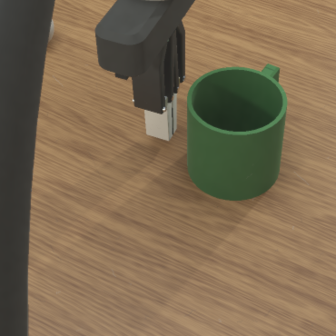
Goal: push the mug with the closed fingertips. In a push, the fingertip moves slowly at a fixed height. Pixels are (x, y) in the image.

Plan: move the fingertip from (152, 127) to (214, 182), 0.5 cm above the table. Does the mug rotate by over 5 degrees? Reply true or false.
true
